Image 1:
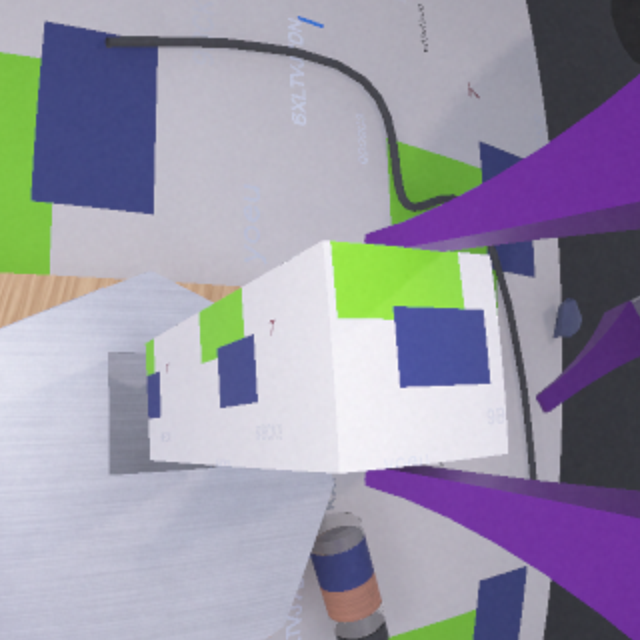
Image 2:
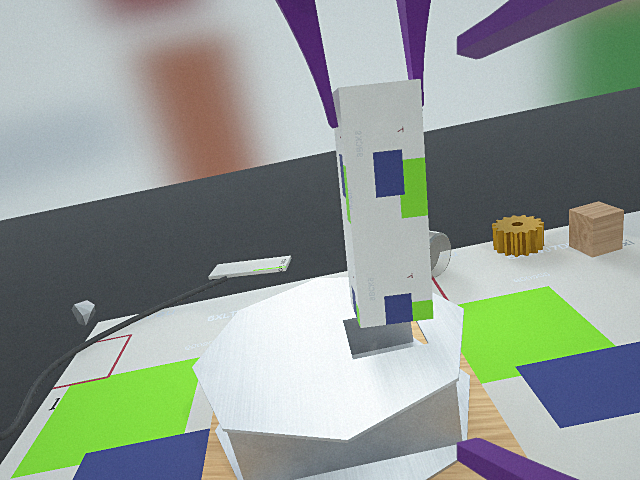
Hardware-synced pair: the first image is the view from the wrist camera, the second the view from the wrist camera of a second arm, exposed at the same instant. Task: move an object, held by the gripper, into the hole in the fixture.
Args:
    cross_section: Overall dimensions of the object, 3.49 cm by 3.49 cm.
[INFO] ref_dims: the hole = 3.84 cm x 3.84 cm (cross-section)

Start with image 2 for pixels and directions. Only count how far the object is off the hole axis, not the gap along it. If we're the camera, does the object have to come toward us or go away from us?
away from us

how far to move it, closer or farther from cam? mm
farther, 5 mm

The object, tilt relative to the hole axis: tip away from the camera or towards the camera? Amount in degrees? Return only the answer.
towards, 9°

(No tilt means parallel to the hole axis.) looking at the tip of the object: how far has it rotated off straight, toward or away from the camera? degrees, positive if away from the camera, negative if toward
-9°

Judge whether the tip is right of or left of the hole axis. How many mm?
right, 5 mm

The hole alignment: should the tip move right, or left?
left

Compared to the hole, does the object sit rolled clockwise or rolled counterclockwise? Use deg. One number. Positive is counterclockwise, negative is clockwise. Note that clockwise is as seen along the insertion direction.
0

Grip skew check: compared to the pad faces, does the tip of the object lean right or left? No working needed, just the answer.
left
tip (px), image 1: x=203, y=399
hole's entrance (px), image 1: x=164, y=412
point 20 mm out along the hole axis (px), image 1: x=193, y=415
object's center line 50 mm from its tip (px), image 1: x=272, y=385
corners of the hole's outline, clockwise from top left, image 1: x=108, y=352, x=216, y=353, x=216, y=467, x=109, y=475
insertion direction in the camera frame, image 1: [-0.44, 0.02, 0.90]
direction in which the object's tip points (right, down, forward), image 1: [-0.30, 0.12, 0.95]
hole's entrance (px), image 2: x=382, y=331
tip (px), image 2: x=389, y=310
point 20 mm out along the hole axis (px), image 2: x=377, y=298
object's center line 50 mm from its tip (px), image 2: x=382, y=213
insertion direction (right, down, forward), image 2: [0.19, 0.90, 0.38]
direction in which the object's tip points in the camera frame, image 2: [0.11, 0.97, 0.23]
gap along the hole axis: 15 mm
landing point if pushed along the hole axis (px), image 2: x=393, y=335
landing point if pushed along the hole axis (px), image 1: x=181, y=398

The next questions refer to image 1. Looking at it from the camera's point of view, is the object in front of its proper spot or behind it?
behind

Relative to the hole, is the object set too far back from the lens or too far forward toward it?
Too far back from the lens, 6 mm.
